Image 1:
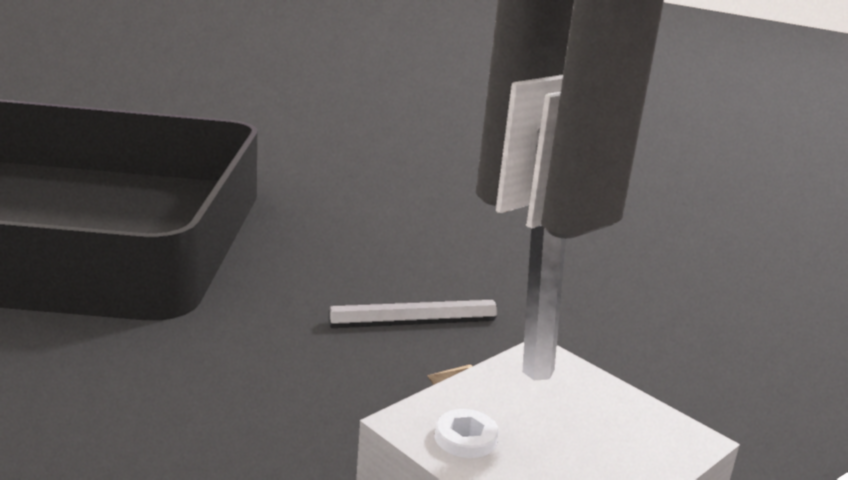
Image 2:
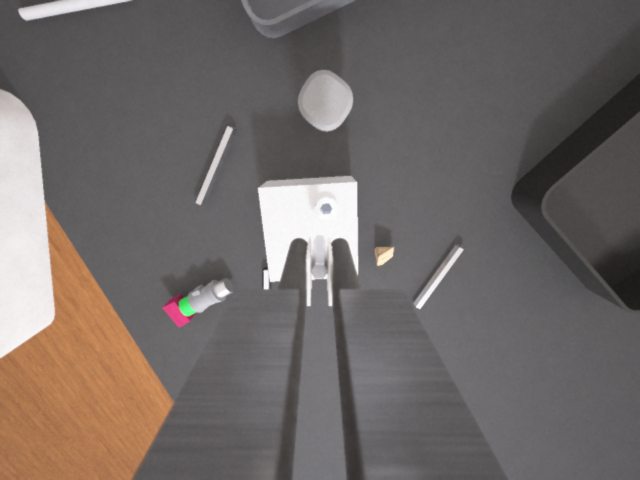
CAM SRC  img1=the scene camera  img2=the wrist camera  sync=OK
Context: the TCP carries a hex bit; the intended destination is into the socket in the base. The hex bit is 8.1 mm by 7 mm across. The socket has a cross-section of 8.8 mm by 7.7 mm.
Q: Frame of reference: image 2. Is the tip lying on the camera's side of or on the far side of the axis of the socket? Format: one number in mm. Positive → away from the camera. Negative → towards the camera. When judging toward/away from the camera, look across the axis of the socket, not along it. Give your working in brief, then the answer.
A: Image 2: tip at (319, 240), socket at (326, 208)
Image 1: tip at (538, 372), socket at (467, 426)
Let g be the gap along the axis, d the offset away from image 2's camera, and s the offset to the right in image 2
s ≈ -5.2 mm
In image 2 it looks 19.4 mm out along the axis: 0.22 g + 0.97 d + 0.06 s = 19.4
In image 1 it looks 15.1 mm out along the axis: 0.81 g + 0.45 d + 0.38 s = 15.1
Solving: g = 11.2 mm, d = 17.8 mm
Answer: 17.8
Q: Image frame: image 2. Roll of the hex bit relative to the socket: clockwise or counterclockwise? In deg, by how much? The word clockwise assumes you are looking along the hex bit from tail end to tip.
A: Clockwise, 7°
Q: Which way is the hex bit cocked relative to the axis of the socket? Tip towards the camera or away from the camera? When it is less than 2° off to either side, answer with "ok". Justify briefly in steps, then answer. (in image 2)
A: Tip at (319, 240)
50 mm back along its center line: (319, 262)
If it were straight, that would be at (319, 273)
The difference has a component of 11.0 px towards the camera
At about 1.9 px/mm, that's 11.0 / 1.9 = 5.8 mm
Its tail end leans asin(5.8 / 50) = 7° that way, so its tip points away from the camera
Answer: Away
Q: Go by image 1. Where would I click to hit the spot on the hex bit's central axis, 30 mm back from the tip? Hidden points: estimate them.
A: (546, 265)
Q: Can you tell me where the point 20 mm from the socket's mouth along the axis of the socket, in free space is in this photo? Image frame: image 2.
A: (327, 216)
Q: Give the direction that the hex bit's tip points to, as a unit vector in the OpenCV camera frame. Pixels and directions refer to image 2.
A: [0.01, -0.23, 0.97]
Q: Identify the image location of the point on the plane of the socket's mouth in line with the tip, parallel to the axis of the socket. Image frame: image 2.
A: (319, 234)
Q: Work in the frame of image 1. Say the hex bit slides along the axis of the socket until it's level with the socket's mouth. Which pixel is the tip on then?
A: (532, 410)
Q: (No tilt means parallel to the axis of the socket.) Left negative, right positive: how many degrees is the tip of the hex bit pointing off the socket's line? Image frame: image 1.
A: 4°
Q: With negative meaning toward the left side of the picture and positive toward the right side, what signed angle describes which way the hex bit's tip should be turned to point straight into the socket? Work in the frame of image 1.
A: -4°
